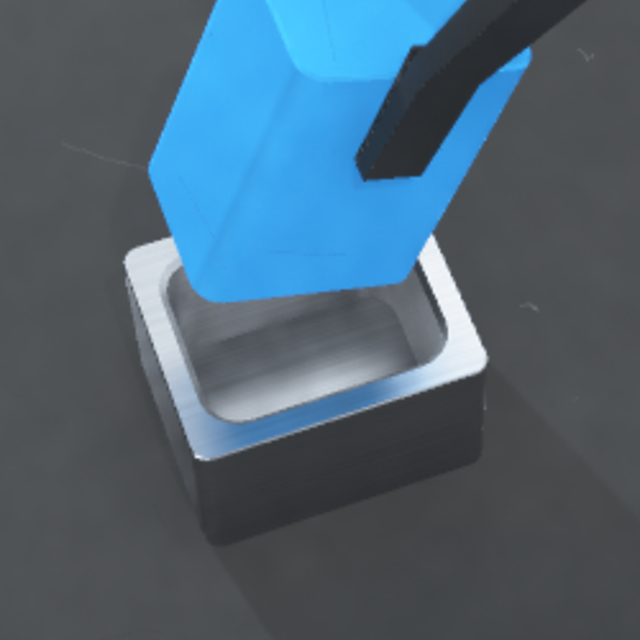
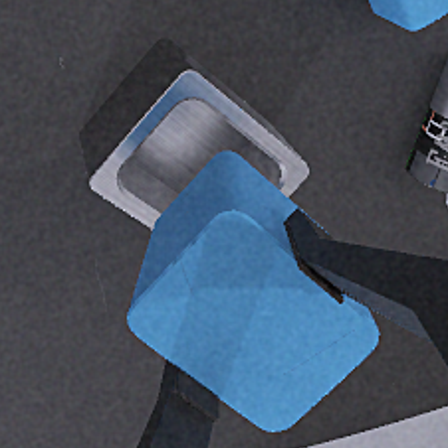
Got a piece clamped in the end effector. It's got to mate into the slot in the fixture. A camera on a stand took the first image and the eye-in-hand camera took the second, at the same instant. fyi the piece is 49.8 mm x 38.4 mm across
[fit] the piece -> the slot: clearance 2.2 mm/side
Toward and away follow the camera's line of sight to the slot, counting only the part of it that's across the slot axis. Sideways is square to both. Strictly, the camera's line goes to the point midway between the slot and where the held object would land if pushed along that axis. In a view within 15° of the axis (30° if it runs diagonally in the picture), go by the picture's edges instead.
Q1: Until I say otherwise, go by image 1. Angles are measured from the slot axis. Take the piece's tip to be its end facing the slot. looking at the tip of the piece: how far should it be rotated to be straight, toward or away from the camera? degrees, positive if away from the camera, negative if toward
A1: +6°
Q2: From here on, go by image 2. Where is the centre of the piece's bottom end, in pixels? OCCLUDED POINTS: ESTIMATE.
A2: [243, 236]
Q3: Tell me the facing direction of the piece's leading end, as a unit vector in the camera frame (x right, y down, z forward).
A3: [0.00, -0.21, 0.98]
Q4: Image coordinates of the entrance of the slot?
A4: [204, 177]
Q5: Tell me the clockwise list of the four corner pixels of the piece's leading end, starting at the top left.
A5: [225, 145], [335, 242], [259, 319], [149, 229]
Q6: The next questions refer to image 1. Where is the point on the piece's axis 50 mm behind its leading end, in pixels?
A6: [356, 63]
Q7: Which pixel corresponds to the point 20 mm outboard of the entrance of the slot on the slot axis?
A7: [299, 261]
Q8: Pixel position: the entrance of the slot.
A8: [302, 308]
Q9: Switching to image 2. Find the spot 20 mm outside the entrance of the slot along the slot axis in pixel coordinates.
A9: [219, 203]
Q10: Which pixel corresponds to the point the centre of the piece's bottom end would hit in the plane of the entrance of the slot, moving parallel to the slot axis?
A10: [212, 182]
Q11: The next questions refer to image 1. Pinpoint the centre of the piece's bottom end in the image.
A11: [279, 220]
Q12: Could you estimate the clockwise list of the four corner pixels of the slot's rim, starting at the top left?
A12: [156, 267], [384, 196], [451, 350], [216, 427]
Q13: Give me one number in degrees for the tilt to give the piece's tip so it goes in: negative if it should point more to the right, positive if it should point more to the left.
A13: -20°
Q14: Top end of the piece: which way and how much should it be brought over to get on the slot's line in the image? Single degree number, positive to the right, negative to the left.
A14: -20°
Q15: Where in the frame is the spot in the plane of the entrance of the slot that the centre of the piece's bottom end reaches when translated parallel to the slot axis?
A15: [286, 314]
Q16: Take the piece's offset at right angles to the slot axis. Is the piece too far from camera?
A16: No
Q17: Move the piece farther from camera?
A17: Yes
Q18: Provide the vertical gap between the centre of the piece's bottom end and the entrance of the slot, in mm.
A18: 38.9 mm
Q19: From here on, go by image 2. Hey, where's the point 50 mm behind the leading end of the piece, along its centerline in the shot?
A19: [251, 298]
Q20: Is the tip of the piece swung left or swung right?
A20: It's swung right.
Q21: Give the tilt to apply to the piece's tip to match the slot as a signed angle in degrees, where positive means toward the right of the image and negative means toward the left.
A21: -7°
